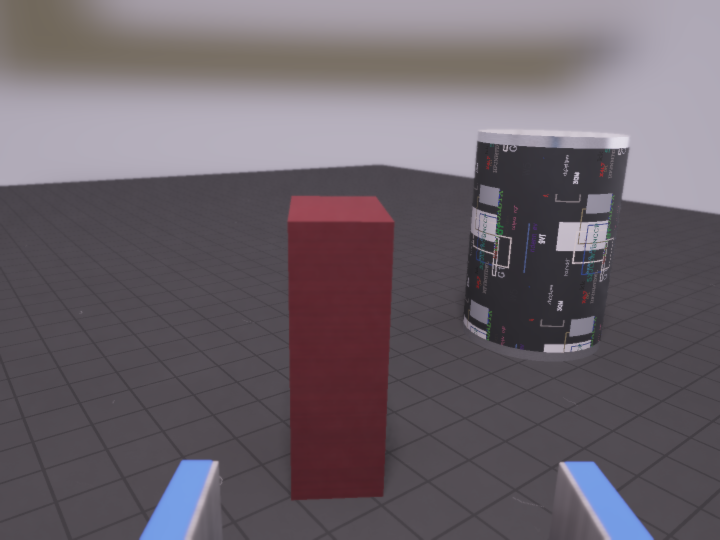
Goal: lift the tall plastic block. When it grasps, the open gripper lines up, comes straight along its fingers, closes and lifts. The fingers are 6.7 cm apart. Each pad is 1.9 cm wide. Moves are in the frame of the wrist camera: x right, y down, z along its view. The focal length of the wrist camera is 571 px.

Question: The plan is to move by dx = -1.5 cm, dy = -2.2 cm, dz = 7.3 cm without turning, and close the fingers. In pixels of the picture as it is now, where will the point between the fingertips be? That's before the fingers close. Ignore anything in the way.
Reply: (330, 344)

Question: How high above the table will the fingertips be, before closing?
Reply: 4.6 cm

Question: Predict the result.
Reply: It's held firmly, and lifts cleanly.
